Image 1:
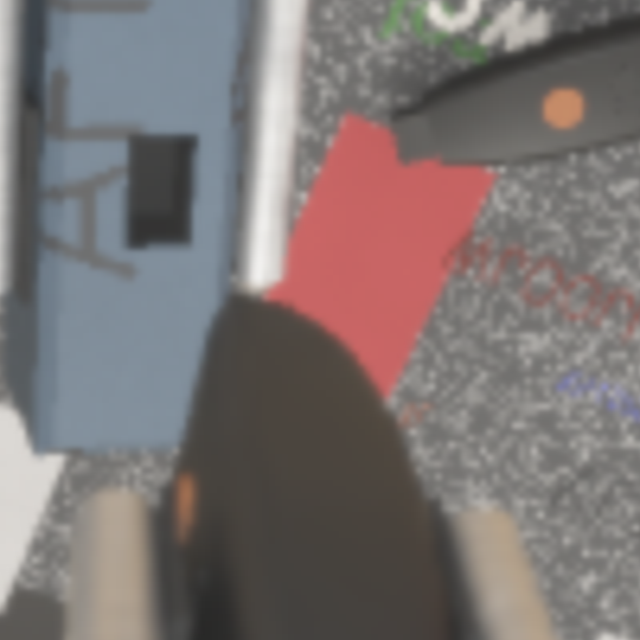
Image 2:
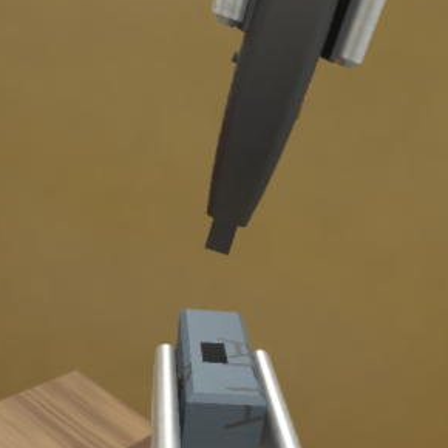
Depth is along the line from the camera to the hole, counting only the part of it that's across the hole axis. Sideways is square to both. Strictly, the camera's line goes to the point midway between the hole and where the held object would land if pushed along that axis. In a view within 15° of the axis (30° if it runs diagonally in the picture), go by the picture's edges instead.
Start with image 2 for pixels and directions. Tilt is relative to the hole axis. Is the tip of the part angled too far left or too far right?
Too far left
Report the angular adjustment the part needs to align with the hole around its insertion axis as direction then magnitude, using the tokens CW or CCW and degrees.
CCW 10
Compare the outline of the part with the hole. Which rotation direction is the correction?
Counterclockwise
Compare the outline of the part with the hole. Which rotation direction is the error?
Clockwise
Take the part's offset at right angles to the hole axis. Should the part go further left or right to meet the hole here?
right
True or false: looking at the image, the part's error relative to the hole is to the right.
False
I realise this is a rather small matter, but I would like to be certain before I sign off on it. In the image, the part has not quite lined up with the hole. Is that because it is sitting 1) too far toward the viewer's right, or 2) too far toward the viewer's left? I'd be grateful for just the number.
2
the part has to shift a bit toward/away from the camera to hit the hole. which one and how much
toward, 2.6 mm
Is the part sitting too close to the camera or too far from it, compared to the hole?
Too far
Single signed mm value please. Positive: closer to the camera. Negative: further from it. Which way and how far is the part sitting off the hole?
-2.6
